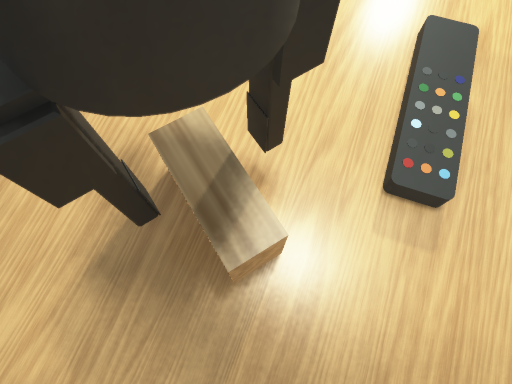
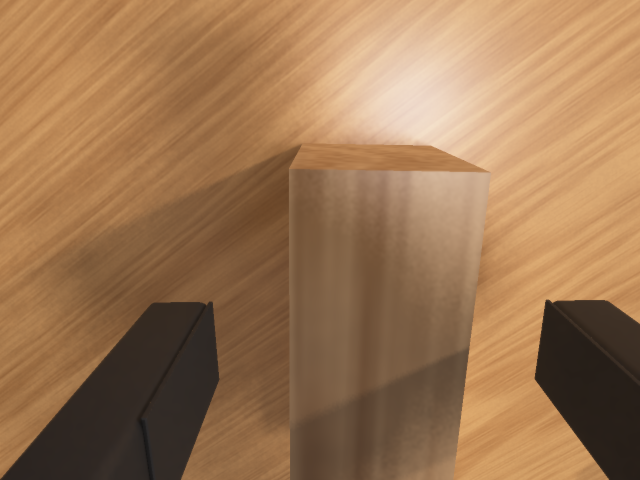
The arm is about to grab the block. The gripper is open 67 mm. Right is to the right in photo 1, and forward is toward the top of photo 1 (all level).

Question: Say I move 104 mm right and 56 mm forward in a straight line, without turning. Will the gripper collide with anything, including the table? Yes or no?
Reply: Yes
